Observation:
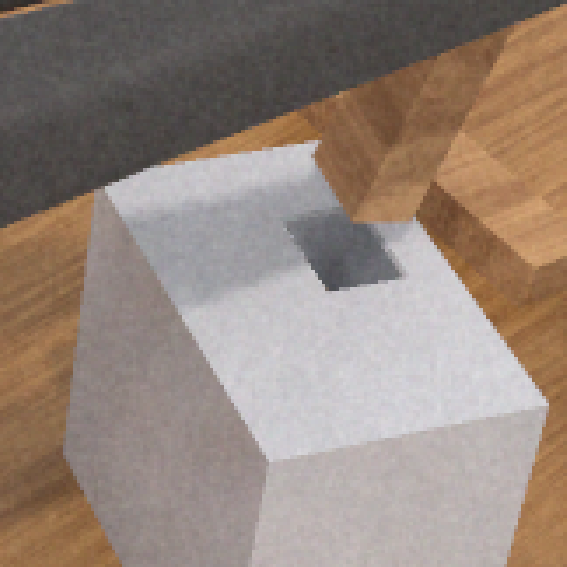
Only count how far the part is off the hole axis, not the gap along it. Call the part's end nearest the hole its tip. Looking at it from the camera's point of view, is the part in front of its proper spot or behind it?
behind
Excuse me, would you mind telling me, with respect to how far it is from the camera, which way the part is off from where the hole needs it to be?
Too far from the camera
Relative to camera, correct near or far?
Near
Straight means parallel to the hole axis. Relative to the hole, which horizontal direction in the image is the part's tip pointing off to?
Left
